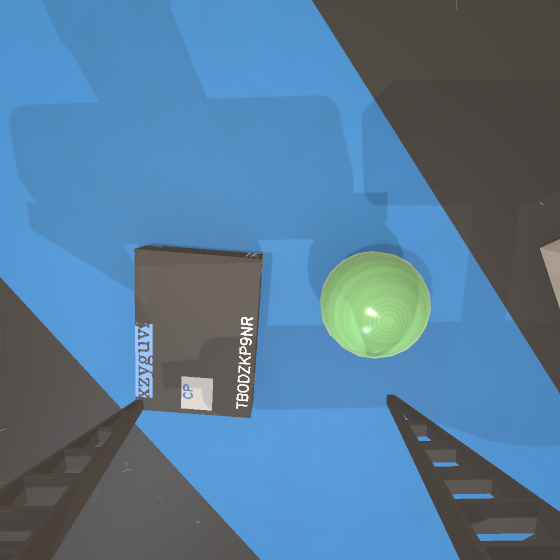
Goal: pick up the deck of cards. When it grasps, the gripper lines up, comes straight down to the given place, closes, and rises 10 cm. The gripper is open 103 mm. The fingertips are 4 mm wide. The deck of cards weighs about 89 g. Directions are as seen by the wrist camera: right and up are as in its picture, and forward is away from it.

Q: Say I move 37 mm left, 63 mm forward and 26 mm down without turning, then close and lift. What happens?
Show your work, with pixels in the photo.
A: Open fingertips: (121, 411) and (292, 408)
Their height above the table: 9 mm
Way in: clear.
The fingers overlap it by 10 mm from their tips.
They meet a corner or a slope.
That's too steep for friction to hold.
Answer: It slips out as the fingers close.

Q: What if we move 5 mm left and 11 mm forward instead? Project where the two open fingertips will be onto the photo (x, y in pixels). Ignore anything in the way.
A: (140, 395) and (367, 390)

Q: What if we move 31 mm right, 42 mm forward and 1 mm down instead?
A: (230, 379) and (420, 375)

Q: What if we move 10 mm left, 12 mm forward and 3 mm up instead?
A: (131, 388) and (356, 383)
